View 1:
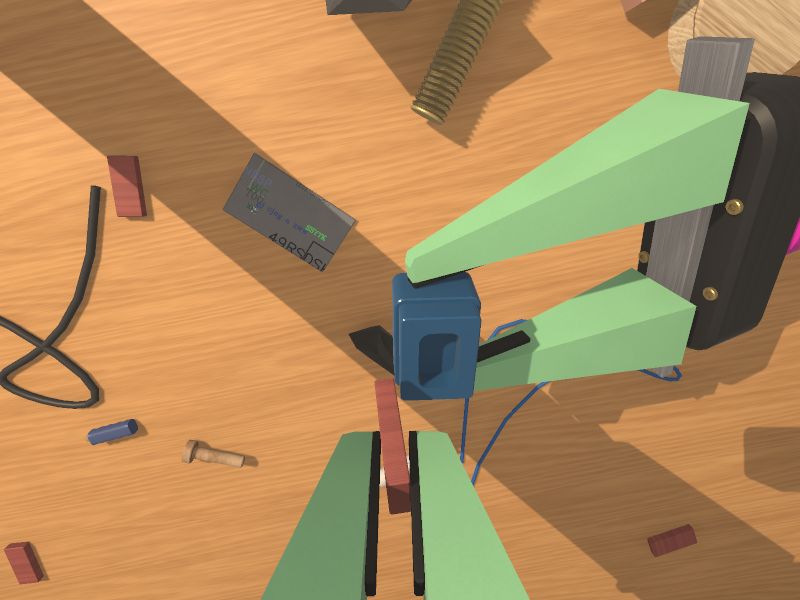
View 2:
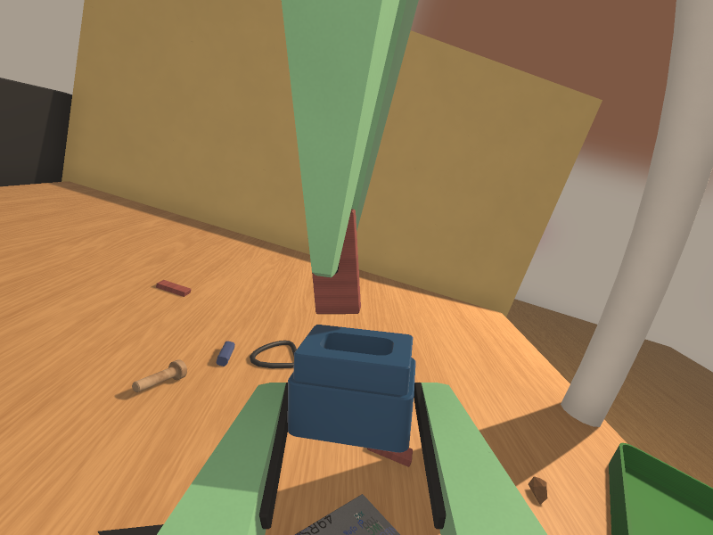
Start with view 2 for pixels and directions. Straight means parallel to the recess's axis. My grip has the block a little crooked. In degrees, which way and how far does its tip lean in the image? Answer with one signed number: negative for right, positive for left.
-6°
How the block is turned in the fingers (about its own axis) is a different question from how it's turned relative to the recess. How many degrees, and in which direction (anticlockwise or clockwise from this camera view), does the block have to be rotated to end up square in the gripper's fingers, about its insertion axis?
3°, clockwise
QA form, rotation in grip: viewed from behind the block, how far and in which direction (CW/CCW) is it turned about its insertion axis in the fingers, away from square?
3° CCW
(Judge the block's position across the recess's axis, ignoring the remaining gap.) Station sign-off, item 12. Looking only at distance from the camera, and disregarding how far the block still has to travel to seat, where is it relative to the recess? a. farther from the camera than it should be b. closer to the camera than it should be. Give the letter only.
a
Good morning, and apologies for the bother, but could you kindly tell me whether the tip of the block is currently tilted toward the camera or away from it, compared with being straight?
Away
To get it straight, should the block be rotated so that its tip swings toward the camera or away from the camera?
Toward the camera
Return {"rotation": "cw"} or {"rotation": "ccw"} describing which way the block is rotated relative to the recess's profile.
{"rotation": "ccw"}
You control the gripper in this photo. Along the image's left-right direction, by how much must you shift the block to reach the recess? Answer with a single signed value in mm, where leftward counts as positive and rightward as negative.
-6 mm
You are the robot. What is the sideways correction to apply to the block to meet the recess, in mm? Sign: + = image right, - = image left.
+6 mm
